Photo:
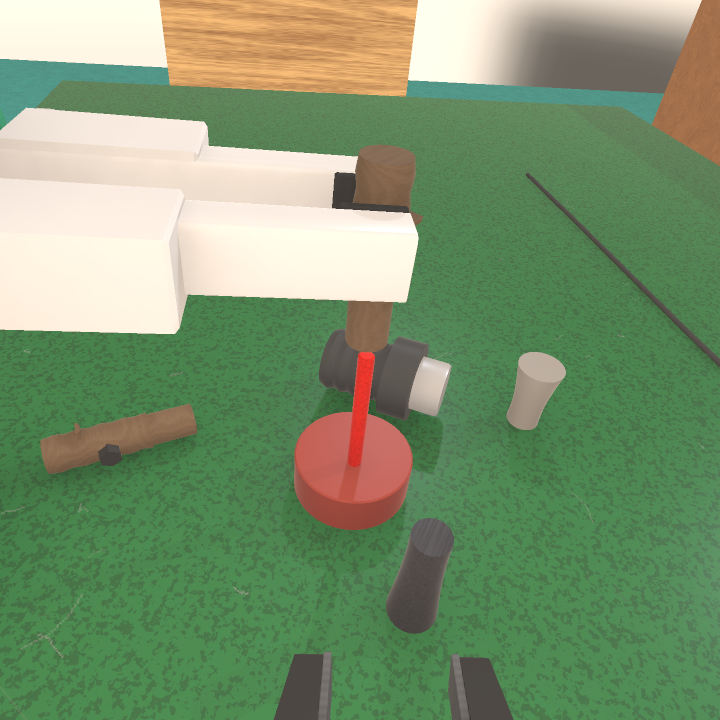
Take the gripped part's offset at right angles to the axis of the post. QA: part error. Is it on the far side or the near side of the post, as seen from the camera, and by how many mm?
Near side, 3.3 mm
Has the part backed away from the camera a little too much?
No
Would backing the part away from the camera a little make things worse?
No
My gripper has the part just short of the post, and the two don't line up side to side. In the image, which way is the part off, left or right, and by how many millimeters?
Left, 0.7 mm
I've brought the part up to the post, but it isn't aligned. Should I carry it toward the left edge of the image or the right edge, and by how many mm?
The right edge, 0.7 mm
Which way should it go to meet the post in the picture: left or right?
Right
